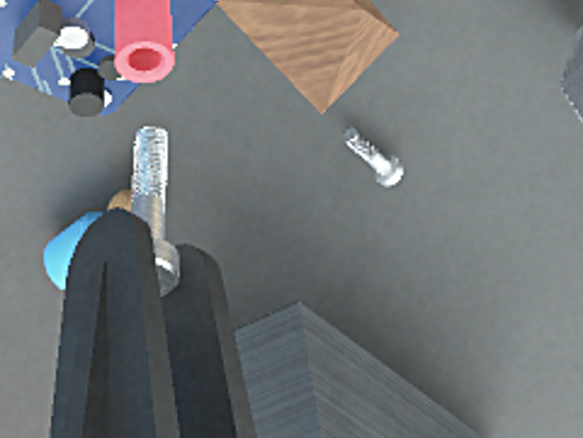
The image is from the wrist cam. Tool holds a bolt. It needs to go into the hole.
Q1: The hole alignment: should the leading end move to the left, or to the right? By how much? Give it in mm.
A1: 0.8 mm left
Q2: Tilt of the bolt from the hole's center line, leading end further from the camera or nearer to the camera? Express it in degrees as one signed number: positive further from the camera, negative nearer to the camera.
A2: 2.1
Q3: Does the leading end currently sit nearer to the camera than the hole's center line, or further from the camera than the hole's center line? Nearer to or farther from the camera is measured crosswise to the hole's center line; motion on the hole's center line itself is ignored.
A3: Further
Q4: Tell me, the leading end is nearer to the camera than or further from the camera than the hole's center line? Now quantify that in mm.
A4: 4.2 mm further
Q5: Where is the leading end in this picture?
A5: (152,136)
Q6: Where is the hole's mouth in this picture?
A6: (144,62)
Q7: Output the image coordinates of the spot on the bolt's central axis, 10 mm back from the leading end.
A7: (148,189)
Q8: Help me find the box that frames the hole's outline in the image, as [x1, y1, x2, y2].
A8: [127, 50, 161, 74]
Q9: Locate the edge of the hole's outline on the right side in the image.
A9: (161,61)
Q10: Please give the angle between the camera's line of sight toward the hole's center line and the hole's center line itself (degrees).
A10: 46.4
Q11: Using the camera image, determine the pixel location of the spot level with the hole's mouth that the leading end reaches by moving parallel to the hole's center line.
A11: (149,80)
